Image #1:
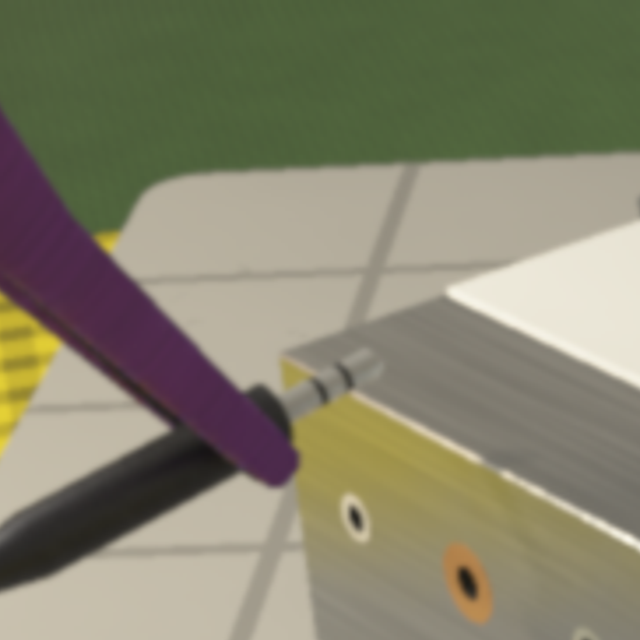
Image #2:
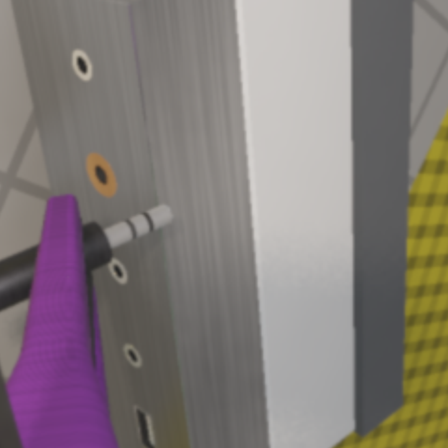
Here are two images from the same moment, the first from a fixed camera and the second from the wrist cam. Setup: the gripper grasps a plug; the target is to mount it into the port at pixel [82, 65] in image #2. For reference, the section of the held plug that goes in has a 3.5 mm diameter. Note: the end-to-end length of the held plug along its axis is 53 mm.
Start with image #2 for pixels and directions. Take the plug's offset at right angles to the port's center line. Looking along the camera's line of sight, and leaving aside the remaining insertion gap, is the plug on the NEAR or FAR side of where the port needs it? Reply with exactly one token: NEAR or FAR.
NEAR
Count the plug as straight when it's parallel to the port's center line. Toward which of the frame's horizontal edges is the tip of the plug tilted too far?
Toward the bottom edge
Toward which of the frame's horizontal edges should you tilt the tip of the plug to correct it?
Toward the top edge
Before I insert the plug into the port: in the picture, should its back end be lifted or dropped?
Dropped
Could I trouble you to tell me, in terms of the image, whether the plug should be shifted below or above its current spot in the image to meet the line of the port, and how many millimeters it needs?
Above, 31.5 mm
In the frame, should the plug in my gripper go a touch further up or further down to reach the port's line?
up
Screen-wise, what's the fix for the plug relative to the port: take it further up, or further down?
Take it further up on the screen.
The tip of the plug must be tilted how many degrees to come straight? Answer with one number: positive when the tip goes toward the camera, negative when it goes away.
-8°
